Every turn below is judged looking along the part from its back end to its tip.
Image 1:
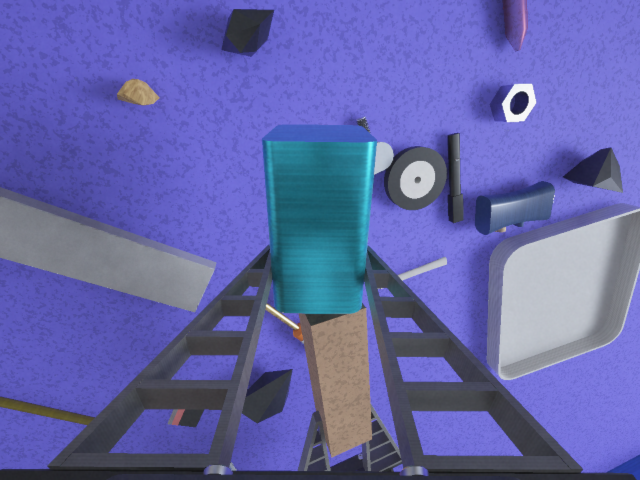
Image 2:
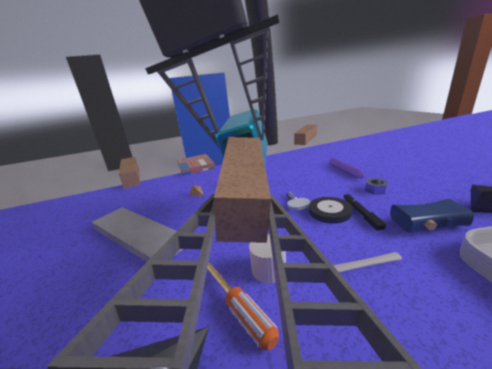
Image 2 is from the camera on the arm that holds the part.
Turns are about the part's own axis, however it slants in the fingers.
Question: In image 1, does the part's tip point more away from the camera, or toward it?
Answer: Toward
